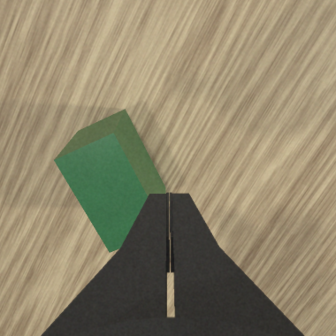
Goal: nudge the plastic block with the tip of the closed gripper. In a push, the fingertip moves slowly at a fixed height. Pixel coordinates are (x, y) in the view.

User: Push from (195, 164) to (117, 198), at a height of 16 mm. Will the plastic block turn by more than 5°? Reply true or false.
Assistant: true
